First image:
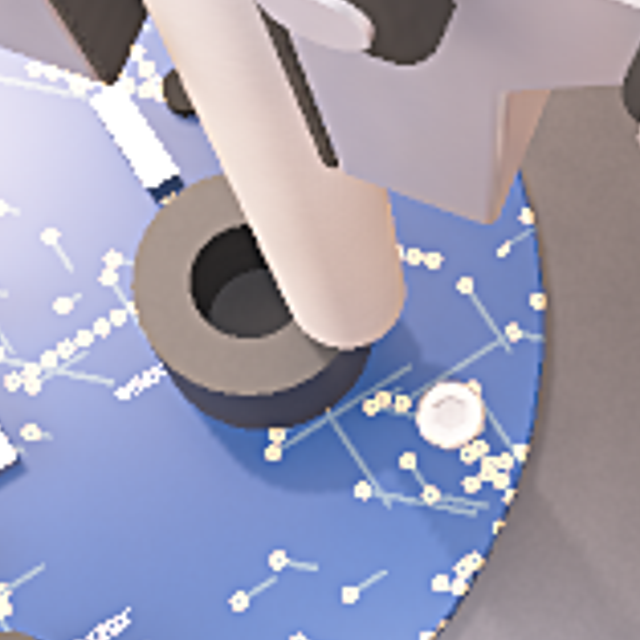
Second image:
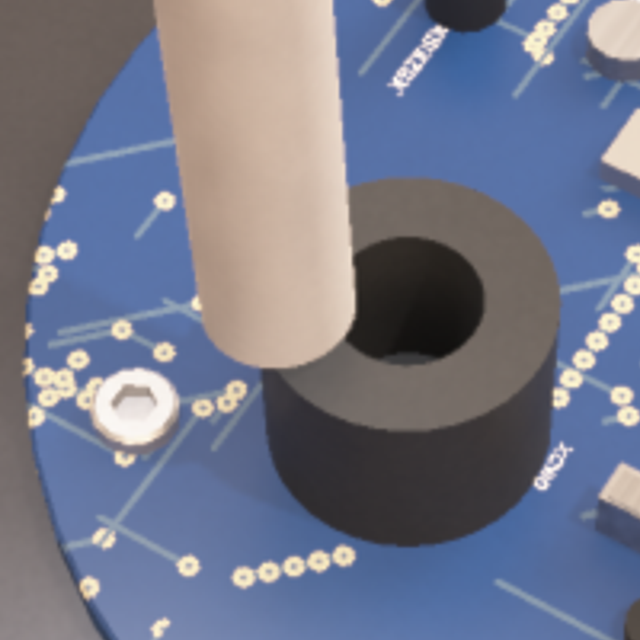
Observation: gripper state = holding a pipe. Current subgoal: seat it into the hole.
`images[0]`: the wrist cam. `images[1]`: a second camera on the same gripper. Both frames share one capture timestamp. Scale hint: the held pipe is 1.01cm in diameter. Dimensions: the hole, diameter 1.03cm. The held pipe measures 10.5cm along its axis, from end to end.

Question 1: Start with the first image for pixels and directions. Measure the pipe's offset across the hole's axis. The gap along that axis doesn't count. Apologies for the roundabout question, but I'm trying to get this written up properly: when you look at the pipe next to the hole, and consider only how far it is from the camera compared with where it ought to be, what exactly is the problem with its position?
It's too close to the camera

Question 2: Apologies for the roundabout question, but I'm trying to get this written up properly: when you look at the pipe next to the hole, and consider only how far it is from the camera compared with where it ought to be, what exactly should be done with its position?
Move it farther from the camera

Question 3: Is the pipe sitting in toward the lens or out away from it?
in

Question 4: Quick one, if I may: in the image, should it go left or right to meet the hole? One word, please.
left

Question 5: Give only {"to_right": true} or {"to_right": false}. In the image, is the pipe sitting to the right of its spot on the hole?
{"to_right": true}

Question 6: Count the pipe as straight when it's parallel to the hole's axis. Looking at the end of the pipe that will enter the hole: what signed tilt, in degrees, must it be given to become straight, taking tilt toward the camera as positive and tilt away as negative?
4°

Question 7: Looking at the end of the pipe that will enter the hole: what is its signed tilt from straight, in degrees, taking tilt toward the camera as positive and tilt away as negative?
-4°

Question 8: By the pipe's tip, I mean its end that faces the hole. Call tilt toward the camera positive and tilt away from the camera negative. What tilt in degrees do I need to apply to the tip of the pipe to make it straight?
+4°
